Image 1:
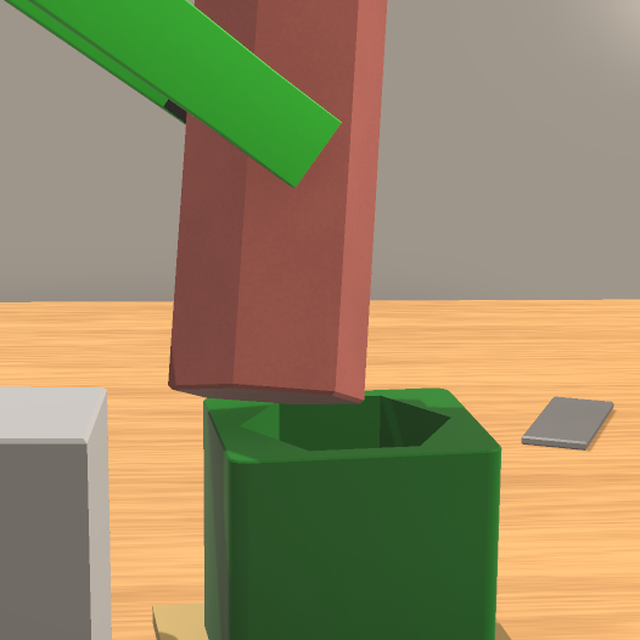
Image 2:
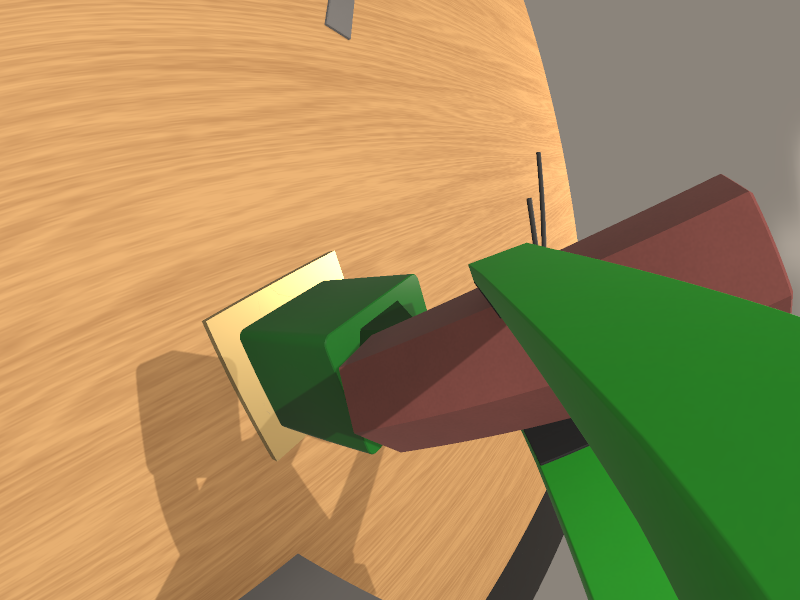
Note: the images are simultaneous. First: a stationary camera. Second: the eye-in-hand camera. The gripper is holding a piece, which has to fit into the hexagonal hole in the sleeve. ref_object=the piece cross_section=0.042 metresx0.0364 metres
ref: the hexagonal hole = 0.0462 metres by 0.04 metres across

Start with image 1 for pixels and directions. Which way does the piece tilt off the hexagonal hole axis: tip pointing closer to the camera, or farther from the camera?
Closer

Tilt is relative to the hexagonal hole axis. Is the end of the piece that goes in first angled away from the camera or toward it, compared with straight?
toward

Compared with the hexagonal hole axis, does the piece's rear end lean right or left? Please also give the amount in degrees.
Right, 3°

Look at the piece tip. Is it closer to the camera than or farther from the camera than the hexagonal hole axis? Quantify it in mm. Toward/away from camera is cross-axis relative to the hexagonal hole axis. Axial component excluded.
Closer, 5 mm

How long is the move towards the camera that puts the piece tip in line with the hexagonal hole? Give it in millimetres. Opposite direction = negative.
-5

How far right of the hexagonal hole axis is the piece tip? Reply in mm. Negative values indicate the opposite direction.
-17

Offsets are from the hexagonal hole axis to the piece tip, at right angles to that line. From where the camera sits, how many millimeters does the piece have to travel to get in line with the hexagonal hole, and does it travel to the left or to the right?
17 mm, to the right

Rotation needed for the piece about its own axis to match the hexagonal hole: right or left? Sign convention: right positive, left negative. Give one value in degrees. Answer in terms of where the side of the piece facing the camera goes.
-2

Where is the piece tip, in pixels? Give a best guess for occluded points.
[267, 396]

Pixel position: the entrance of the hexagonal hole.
[346, 421]

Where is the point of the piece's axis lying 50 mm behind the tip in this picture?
[281, 163]

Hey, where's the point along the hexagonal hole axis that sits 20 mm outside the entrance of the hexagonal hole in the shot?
[347, 331]

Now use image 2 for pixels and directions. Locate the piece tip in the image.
[384, 393]

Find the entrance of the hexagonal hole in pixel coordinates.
[395, 360]

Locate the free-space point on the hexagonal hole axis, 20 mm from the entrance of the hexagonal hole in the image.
[440, 364]

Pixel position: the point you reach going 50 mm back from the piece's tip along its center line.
[512, 353]

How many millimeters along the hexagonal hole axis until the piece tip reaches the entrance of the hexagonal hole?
7 mm

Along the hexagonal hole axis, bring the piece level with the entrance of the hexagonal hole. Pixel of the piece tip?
[369, 391]

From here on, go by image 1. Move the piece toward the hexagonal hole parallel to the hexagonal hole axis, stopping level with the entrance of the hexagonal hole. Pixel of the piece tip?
[267, 427]

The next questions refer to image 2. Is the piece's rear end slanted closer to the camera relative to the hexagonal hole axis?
Yes

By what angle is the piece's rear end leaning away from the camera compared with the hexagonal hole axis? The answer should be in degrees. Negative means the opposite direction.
-7

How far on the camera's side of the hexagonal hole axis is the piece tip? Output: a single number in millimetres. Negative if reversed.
13

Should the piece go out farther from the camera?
Yes

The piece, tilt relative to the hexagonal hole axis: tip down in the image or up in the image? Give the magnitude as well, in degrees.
Down, 19°

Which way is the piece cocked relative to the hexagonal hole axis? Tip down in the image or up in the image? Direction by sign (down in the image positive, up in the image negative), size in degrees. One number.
19
